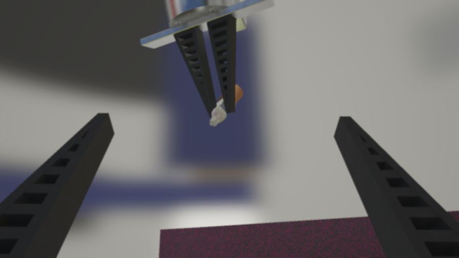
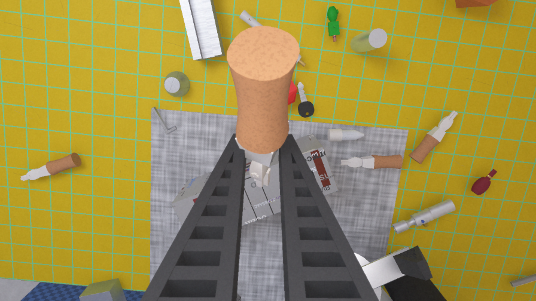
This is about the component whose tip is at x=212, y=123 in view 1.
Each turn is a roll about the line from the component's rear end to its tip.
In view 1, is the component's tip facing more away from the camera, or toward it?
toward
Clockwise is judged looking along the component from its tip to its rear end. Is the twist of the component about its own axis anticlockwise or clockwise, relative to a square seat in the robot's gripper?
anticlockwise
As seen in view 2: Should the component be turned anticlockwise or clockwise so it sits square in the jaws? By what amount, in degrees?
anticlockwise, 24°
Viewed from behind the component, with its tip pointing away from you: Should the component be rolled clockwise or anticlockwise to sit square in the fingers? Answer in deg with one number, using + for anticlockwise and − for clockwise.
24
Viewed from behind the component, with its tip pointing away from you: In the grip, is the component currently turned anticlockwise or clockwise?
clockwise
